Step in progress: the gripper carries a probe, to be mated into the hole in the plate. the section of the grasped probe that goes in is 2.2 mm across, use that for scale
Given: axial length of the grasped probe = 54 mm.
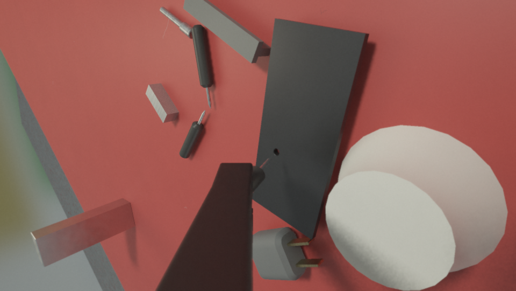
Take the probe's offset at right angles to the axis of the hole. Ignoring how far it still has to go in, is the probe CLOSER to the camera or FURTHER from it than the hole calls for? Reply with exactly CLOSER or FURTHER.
CLOSER
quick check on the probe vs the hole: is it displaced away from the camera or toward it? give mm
toward the camera, 4 mm
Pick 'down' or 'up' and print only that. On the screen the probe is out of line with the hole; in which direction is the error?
down
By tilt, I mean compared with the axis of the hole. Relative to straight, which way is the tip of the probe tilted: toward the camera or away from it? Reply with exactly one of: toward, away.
away
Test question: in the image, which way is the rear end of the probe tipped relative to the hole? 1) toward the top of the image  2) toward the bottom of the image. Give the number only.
2
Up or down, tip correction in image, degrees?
Down 16°
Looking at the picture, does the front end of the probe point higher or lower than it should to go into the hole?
higher
